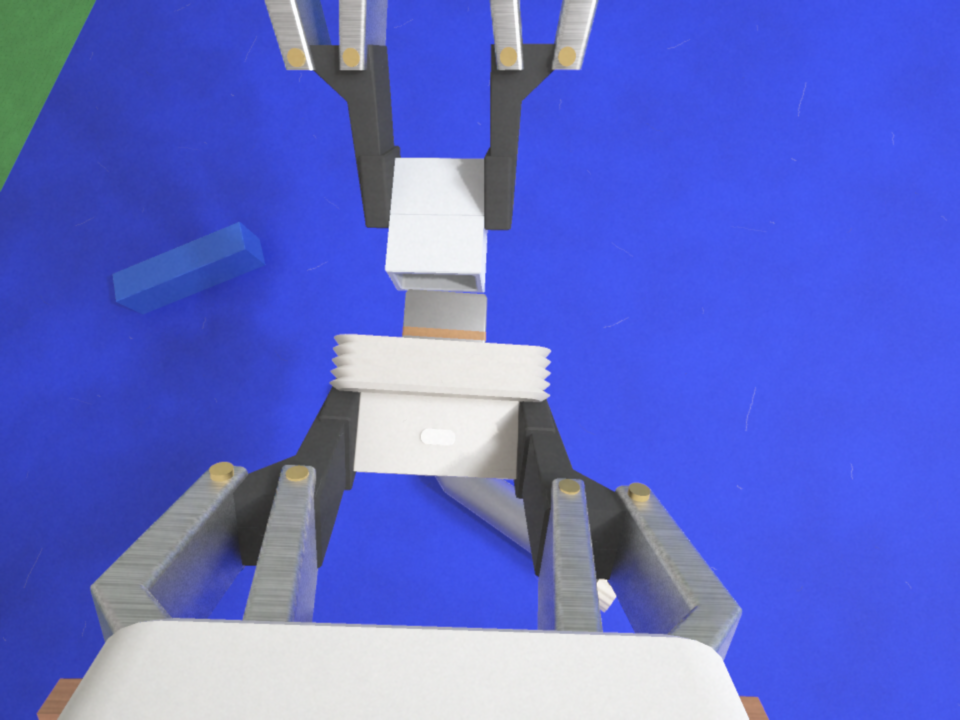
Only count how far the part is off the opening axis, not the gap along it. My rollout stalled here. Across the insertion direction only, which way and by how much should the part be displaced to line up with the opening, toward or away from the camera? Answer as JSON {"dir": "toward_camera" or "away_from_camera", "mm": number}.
{"dir": "away_from_camera", "mm": 5.8}
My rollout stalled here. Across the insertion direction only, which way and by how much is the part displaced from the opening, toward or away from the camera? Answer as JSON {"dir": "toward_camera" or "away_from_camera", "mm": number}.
{"dir": "toward_camera", "mm": 5.8}
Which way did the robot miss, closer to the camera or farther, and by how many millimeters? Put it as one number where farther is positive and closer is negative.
-5.8 mm
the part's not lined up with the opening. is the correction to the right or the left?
to the left
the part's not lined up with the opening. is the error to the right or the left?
to the right
